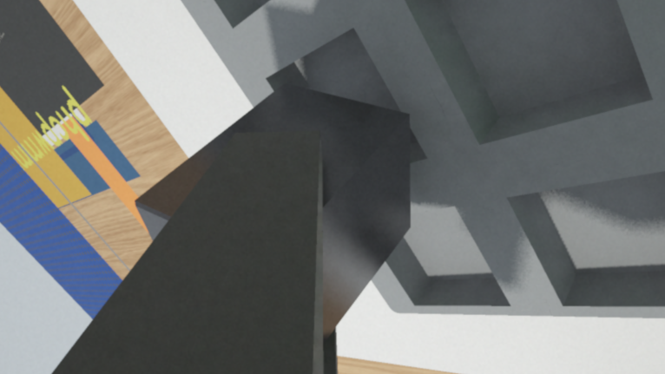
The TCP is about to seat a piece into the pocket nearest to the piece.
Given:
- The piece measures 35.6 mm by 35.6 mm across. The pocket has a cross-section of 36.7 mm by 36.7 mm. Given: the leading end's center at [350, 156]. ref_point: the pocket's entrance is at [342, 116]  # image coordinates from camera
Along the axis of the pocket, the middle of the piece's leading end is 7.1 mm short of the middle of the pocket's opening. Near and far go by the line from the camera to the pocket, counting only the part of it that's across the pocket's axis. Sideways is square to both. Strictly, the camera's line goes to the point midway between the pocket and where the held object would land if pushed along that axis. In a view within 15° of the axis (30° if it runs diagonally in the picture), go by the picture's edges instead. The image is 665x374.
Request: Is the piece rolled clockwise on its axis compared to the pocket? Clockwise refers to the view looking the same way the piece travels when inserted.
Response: Yes

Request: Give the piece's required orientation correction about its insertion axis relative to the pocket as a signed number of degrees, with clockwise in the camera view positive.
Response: -32°

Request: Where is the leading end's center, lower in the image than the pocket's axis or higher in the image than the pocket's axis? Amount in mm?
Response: Lower, 9.1 mm

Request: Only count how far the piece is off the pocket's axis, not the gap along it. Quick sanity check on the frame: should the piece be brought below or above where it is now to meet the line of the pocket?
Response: Above
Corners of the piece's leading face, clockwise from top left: [288, 84], [408, 114], [409, 223], [307, 187]
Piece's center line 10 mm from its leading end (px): [330, 177]
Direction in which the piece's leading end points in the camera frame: [0.54, -0.63, 0.56]
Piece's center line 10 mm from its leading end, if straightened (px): [330, 177]
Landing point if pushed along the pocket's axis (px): [364, 141]
